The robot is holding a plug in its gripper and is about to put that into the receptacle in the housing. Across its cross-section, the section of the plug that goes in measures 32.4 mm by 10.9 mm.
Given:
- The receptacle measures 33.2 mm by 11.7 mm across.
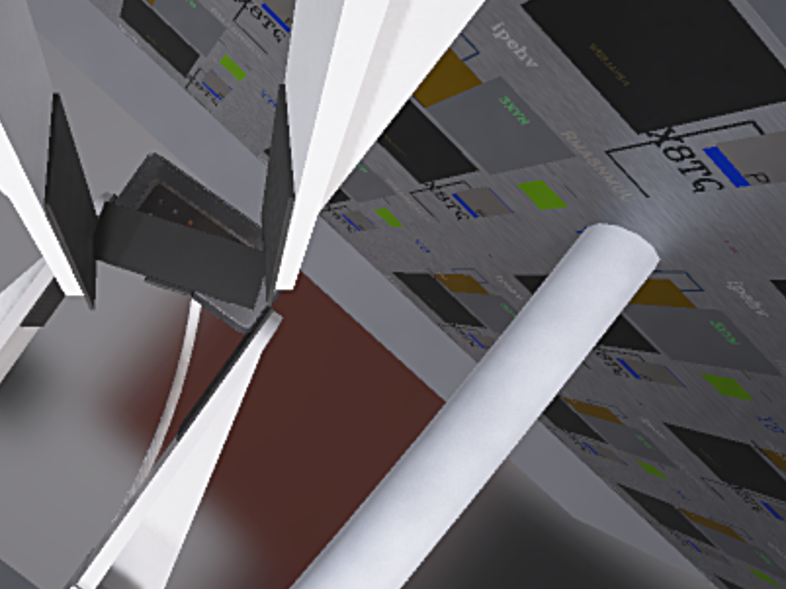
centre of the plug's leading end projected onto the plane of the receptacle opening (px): (183, 264)
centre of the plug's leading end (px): (182, 261)
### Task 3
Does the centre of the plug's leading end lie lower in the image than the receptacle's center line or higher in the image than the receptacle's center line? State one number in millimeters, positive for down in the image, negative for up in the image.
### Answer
5.6
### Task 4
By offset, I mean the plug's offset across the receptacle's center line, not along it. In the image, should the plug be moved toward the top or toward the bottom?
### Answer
Top
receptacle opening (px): (199, 239)
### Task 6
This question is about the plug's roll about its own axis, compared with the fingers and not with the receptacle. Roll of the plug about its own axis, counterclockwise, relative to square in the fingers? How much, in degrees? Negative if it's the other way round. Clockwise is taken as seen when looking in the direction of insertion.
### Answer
-19
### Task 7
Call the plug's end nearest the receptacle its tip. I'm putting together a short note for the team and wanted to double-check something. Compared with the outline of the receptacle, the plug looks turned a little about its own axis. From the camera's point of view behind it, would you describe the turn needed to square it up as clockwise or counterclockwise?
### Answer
Clockwise
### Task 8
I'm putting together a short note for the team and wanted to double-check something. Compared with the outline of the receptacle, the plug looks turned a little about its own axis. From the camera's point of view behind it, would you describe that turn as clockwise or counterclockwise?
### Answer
Counterclockwise
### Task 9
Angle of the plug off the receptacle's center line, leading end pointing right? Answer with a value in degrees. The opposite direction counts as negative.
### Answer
0
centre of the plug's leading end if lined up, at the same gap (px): (199, 235)
